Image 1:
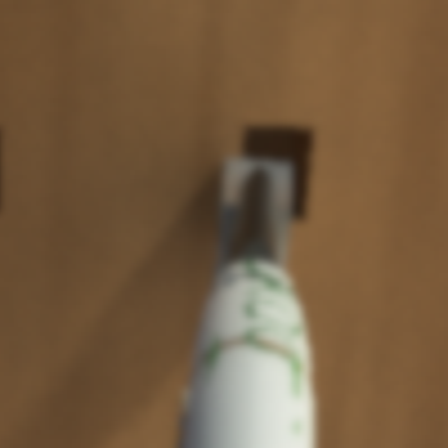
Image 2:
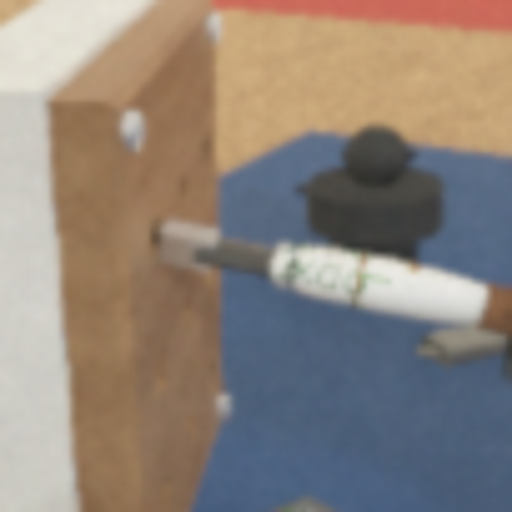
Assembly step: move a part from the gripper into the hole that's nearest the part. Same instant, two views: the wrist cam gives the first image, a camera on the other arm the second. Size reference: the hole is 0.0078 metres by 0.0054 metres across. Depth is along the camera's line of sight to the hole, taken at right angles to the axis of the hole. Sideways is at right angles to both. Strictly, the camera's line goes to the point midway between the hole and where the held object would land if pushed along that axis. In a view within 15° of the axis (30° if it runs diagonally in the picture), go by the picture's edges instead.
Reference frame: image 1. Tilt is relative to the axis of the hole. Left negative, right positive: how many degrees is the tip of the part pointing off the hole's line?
9°
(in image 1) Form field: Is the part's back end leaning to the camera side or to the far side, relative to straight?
The back end leans 5° to the camera side.
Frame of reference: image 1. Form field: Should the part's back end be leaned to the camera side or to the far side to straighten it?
The back end should be leaned 5° to the far side.
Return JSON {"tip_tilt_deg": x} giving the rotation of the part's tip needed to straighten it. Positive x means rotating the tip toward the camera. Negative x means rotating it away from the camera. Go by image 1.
{"tip_tilt_deg": 5}
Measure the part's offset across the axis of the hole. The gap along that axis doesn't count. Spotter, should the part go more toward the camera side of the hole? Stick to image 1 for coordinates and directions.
Yes
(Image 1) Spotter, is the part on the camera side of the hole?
No
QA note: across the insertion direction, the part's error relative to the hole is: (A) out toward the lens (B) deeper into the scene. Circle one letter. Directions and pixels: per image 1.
B
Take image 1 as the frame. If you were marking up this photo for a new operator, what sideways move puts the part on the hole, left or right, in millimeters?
Right, 2.4 mm
